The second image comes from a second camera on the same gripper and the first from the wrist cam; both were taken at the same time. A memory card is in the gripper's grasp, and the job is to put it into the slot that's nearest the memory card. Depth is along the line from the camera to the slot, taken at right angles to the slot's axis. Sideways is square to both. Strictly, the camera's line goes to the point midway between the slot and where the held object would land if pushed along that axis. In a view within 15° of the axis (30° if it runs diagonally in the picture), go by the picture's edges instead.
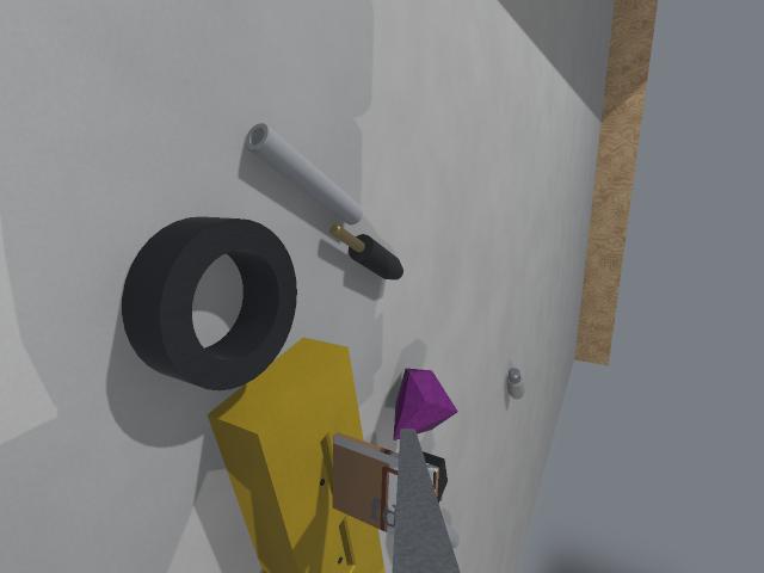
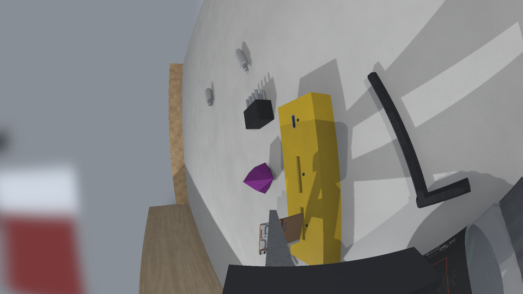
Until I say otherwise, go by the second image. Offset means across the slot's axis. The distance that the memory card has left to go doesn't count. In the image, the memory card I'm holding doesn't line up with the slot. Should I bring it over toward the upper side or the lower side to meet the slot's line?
upper
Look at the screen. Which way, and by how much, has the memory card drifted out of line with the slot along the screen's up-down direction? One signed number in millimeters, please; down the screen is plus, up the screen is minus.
+2 mm
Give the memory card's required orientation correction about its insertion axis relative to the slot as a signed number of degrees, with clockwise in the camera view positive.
-15°
